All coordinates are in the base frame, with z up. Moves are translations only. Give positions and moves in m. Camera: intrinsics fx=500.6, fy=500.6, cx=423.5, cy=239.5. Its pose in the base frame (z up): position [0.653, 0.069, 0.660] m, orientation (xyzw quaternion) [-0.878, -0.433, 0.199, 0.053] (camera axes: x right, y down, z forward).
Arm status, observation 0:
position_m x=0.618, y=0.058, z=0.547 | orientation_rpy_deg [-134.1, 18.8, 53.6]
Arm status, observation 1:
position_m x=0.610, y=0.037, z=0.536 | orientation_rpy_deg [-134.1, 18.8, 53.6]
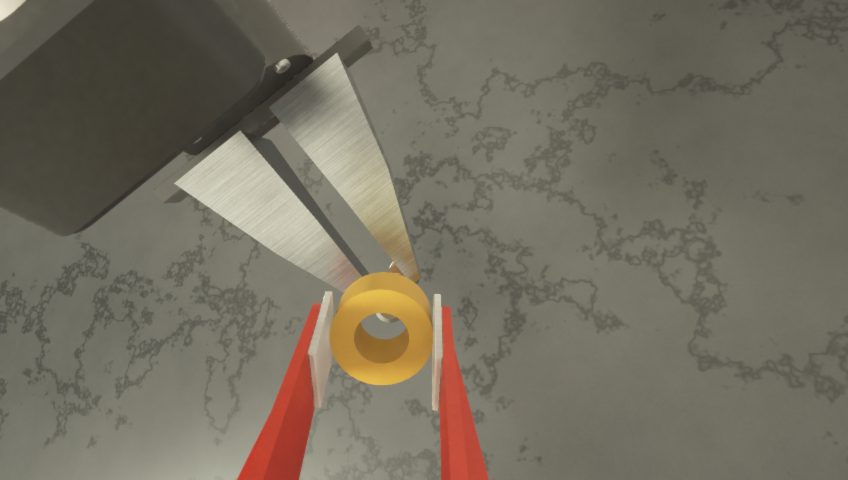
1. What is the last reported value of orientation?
[-134.1, 18.8, 53.6]

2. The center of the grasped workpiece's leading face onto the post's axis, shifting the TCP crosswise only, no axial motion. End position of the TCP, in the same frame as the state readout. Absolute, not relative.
x=0.610, y=0.039, z=0.536
